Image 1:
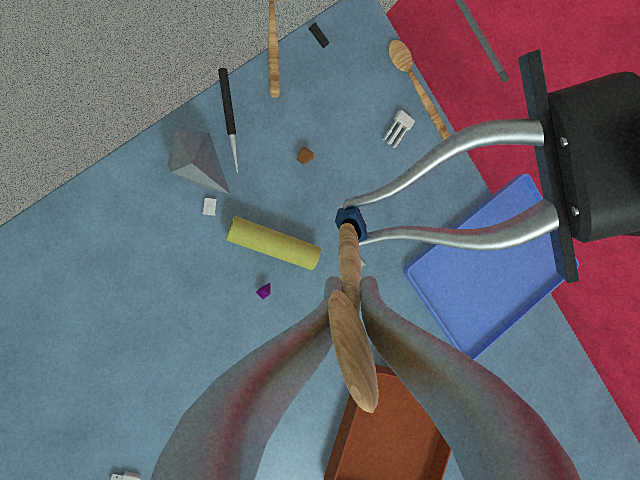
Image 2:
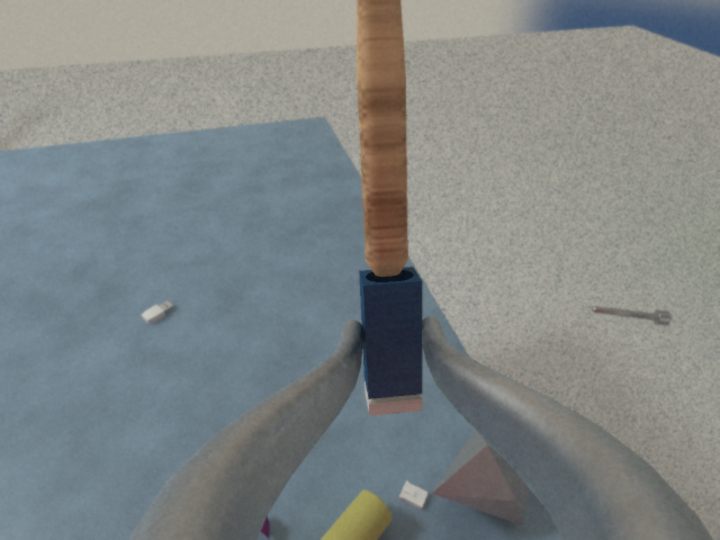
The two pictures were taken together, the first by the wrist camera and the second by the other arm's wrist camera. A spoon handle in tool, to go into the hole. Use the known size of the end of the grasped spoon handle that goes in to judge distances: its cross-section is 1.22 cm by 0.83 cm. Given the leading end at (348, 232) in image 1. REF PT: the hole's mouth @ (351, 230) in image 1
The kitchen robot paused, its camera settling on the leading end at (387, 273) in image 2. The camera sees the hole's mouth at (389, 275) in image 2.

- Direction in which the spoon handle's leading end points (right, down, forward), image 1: [0.04, -0.25, 0.97]
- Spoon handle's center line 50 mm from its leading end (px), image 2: (381, 85)
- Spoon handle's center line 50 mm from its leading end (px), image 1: (349, 258)
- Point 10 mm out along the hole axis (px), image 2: (388, 241)
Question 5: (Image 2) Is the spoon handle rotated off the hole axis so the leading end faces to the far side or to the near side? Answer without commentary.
Far side
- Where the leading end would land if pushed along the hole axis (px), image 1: (348, 232)
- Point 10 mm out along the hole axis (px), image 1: (350, 234)
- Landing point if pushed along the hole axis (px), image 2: (387, 273)
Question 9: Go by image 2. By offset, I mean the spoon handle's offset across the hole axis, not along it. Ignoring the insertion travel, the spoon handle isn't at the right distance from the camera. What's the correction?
Bring it closer to the camera.
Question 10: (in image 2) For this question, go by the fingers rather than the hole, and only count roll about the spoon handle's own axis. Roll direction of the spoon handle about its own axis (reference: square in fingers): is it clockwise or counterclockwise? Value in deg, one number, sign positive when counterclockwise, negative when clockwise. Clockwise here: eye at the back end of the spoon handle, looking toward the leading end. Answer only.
24
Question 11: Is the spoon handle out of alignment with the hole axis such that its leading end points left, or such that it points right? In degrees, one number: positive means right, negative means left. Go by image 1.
-2
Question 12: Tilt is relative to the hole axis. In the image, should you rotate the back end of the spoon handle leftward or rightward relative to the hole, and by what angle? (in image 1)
Leftward, 2°
